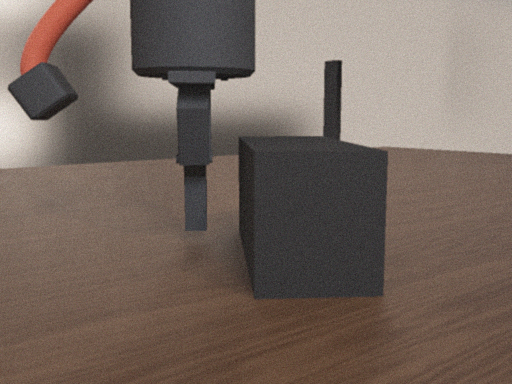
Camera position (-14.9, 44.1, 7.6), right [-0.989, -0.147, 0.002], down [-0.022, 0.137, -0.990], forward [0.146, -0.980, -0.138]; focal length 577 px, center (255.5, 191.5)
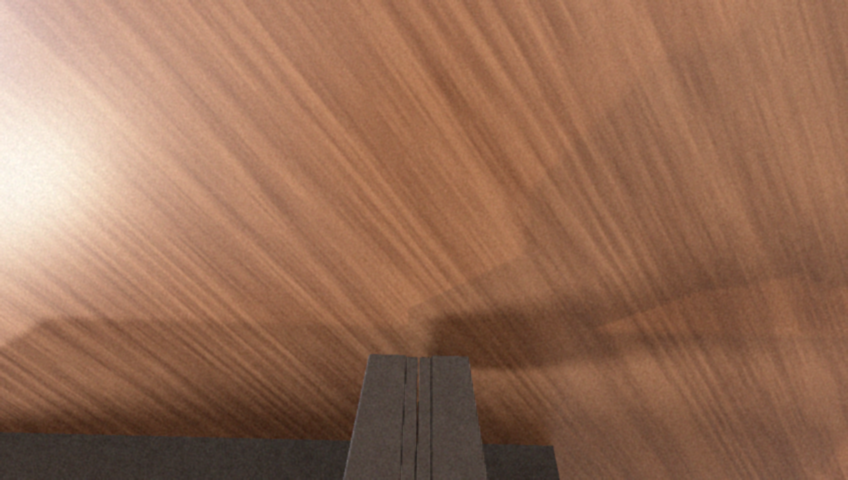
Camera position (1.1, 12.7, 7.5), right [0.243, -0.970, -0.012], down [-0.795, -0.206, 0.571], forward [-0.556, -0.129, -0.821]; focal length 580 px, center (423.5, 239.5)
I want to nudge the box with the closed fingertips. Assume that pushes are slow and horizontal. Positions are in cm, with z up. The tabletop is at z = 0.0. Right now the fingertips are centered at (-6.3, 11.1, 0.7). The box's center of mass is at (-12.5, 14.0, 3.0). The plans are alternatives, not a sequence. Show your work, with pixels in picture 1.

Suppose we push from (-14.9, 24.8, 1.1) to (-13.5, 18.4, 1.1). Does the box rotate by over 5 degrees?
Center of mass: (295, 199)
Path: (340, 304) to (308, 256)
The line of the push goes through the center of mass.
That leaves almost no lever to turn it.
Answer: No

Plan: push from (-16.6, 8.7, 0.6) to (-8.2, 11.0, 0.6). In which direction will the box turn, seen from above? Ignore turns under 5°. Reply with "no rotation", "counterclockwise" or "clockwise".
Center of mass: (295, 199)
Path: (368, 228) to (227, 231)
Looking along the push, its line passes 4.0 cm right of the center of mass.
Pushing on the right turns it counterclockwise.
Answer: counterclockwise
